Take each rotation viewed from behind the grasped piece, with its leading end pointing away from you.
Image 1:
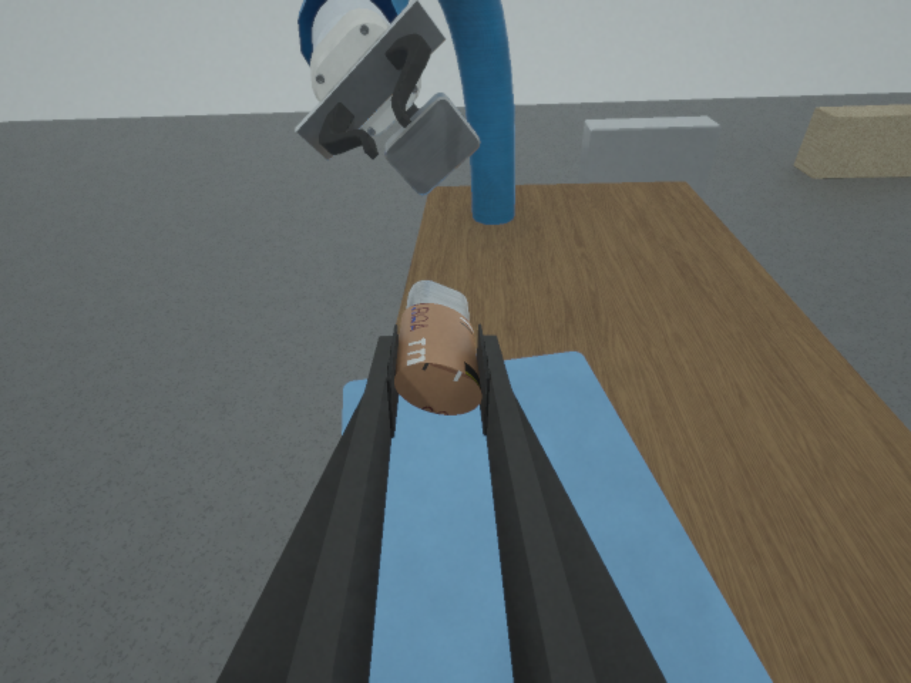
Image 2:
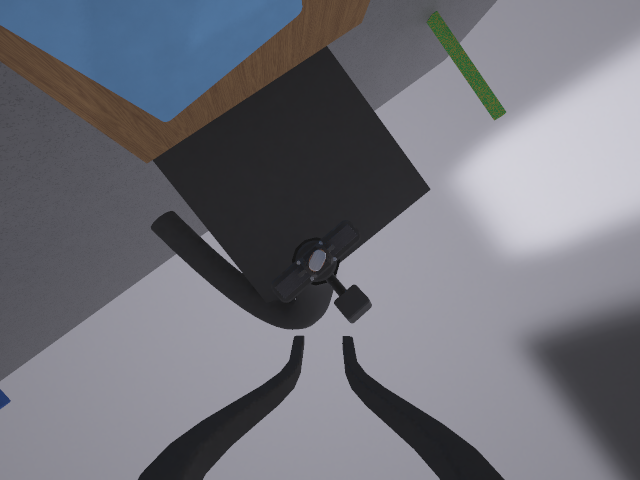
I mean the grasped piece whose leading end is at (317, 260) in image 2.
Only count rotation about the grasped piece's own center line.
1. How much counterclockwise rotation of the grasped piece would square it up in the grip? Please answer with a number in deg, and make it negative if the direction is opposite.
+24

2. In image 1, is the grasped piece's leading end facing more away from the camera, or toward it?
Away

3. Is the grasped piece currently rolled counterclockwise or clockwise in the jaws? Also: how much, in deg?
Clockwise, 24°
